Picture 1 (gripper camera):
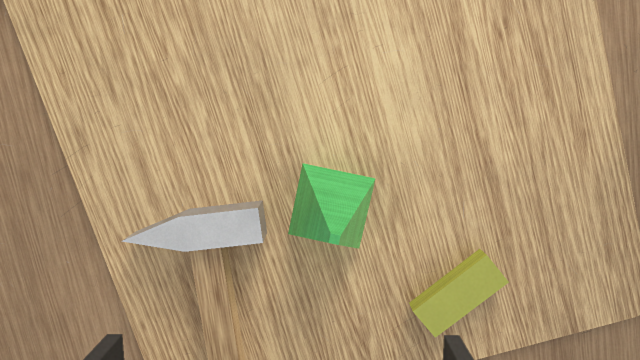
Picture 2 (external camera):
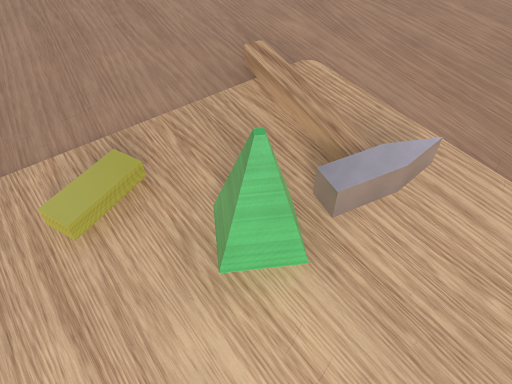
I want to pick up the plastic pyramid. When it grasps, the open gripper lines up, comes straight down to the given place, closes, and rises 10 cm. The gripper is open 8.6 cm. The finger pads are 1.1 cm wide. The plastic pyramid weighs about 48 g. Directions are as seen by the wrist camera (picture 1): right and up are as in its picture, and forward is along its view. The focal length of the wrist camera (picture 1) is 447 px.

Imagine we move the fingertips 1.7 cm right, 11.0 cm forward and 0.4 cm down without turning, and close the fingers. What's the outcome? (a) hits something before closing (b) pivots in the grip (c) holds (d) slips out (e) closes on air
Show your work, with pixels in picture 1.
Open fingertips: (250, 277) and (416, 278)
Their height above the table: 5.0 cm
Way in: clear.
Between the pads: nothing. They close 1.2 cm to the side of it.
Answer: e
